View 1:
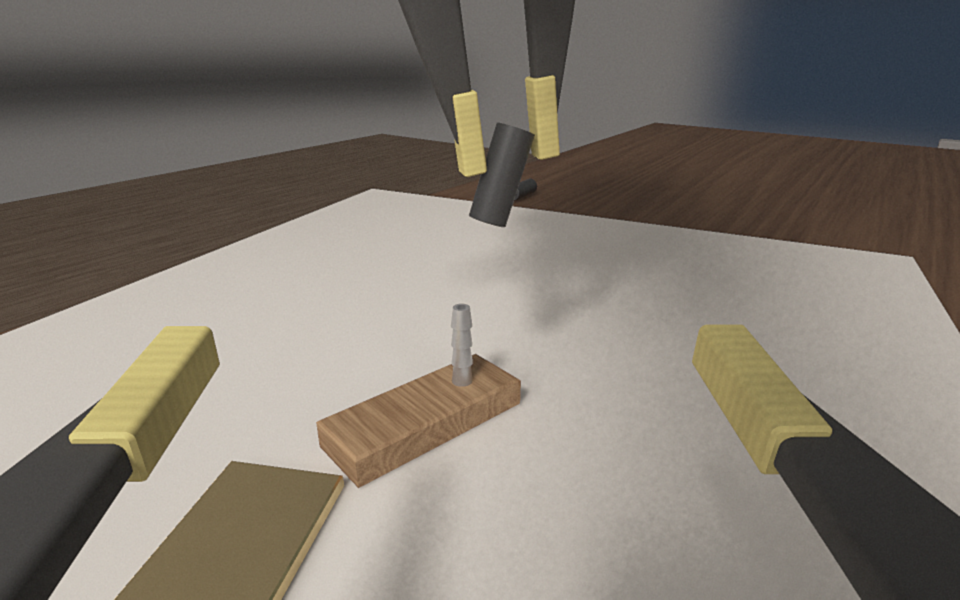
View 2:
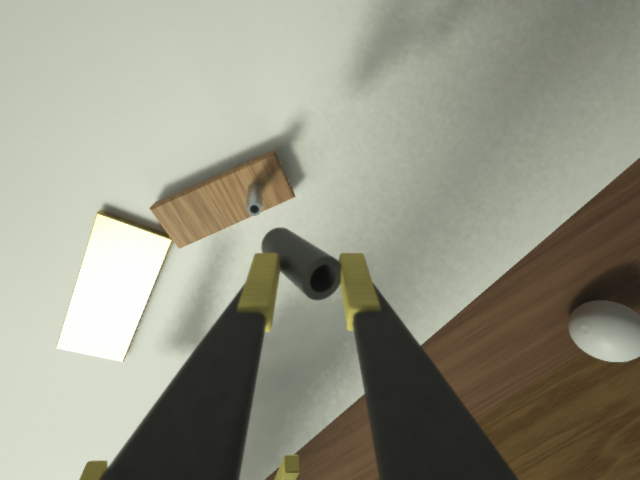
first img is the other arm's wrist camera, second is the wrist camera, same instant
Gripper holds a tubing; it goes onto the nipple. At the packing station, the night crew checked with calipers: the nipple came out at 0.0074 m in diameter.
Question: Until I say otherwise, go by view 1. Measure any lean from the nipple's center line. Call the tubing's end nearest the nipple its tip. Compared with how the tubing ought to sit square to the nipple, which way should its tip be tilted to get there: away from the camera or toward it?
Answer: Away from the camera
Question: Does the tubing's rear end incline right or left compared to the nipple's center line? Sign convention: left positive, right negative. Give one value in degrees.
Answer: -17
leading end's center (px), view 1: [486, 221]
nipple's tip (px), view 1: [461, 307]
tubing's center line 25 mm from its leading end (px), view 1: [511, 141]
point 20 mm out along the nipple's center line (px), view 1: [460, 250]
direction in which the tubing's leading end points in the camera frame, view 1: [-0.30, 0.93, 0.21]
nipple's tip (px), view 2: [254, 209]
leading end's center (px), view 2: [278, 244]
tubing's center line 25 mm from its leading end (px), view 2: [315, 272]
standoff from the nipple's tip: 29.3 mm
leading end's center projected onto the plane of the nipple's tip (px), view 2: [273, 213]
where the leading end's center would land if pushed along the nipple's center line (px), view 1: [486, 307]
